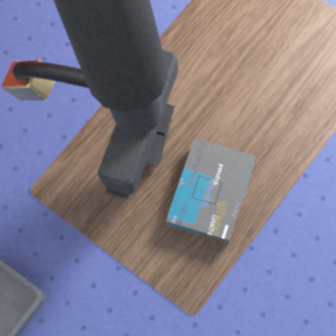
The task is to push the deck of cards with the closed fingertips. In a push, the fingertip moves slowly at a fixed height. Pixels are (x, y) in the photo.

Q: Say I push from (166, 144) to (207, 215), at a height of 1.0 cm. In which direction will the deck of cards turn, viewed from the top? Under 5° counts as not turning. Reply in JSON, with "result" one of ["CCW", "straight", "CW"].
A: {"result": "CCW"}
